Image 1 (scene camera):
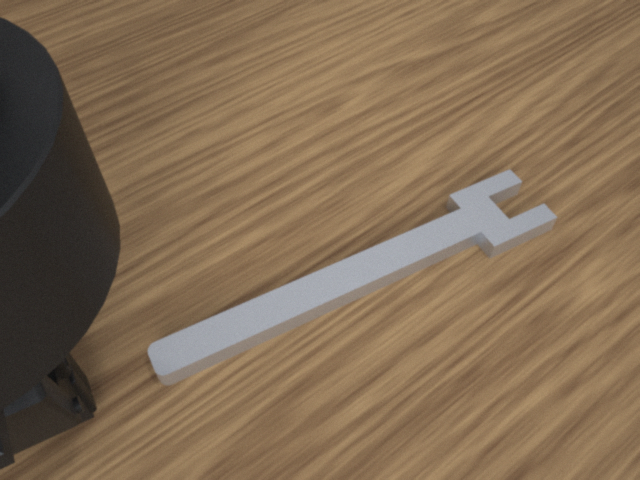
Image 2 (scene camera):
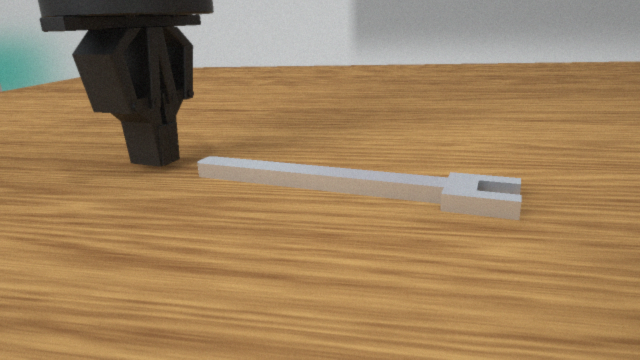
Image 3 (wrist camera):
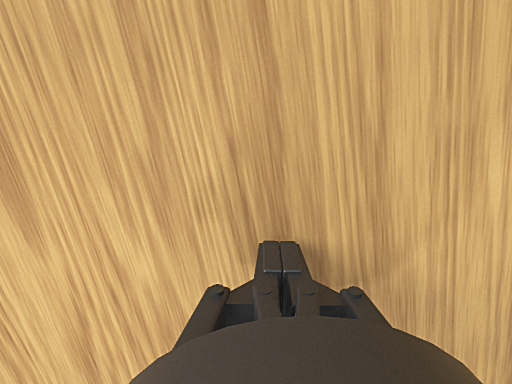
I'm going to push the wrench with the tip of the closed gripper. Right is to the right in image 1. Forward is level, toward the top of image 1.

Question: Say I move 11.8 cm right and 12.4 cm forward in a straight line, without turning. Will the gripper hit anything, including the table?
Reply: Yes
